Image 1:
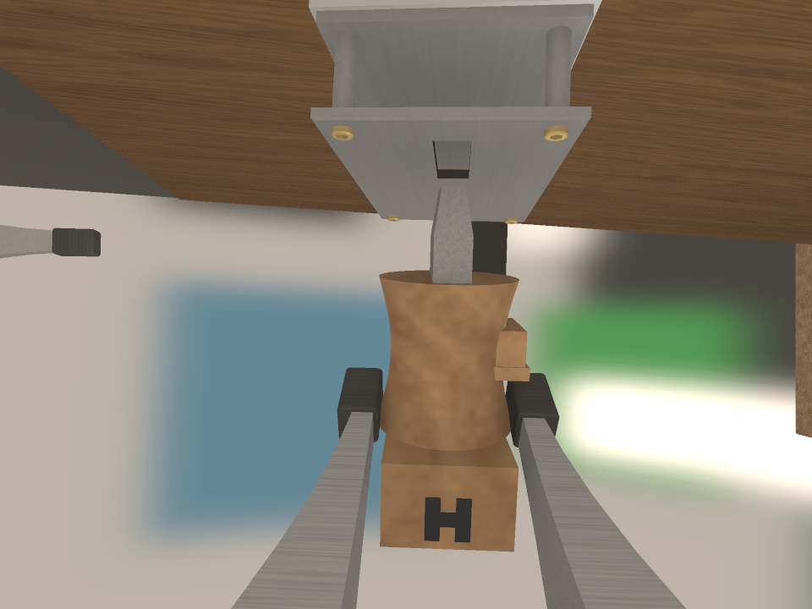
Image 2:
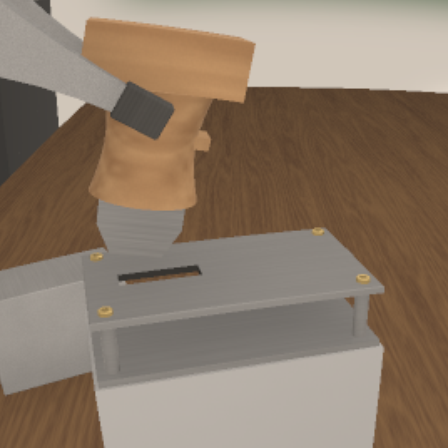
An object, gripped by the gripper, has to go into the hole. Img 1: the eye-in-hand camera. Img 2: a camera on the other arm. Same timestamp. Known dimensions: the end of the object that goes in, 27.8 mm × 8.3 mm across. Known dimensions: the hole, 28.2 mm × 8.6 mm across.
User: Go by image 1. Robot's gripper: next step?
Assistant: Tilt the object's tail end 11° toward the camera, pivoting on its tip. Turn it 5° counterclockwise, as seen from its tail end. Shift the object 0.0076 m away from the camera. Then guide it straight in.
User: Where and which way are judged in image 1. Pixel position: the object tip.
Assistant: (451, 189)
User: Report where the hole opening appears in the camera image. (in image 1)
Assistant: (452, 161)
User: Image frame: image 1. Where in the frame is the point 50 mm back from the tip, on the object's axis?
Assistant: (444, 394)
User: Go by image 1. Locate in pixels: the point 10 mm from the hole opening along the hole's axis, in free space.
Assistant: (451, 201)
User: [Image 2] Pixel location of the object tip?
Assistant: (135, 253)
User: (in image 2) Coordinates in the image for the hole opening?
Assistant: (159, 274)
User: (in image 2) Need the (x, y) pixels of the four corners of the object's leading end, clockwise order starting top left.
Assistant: (109, 248), (160, 252), (161, 258), (109, 253)
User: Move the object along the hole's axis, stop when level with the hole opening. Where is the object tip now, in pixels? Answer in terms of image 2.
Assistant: (137, 277)
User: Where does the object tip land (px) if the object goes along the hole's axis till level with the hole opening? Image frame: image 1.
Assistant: (452, 151)
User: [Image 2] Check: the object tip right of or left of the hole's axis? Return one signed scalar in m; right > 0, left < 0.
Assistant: -0.0076
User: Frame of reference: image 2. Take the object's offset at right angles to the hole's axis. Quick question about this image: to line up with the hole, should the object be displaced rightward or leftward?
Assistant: It should be displaced rightward.
